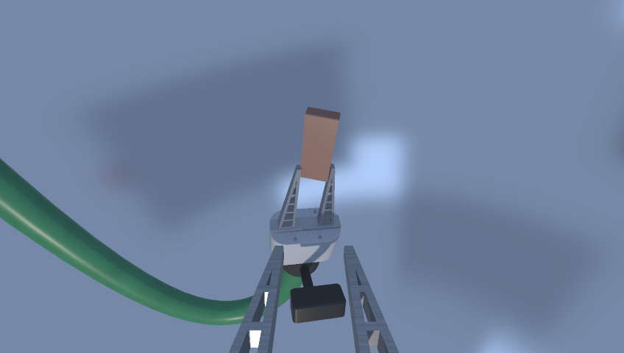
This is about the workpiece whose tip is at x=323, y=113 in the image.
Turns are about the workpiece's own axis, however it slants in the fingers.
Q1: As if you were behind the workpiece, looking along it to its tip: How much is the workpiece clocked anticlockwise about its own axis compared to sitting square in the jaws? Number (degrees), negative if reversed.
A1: 19
